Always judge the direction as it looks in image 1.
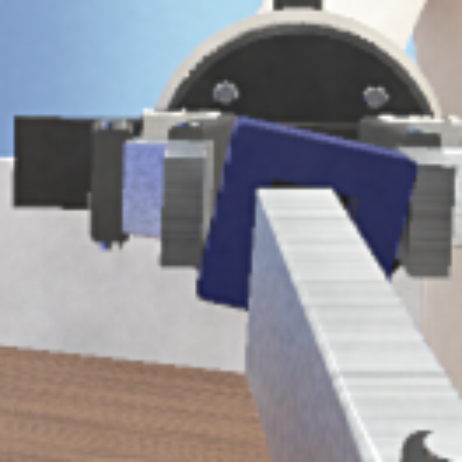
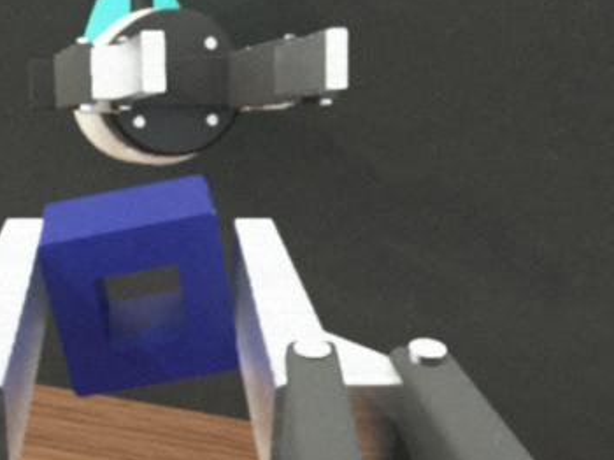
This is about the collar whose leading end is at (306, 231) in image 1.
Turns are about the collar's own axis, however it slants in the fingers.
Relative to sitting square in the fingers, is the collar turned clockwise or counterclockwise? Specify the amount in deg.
11.0° clockwise
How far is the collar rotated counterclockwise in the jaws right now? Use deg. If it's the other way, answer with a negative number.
-11.0
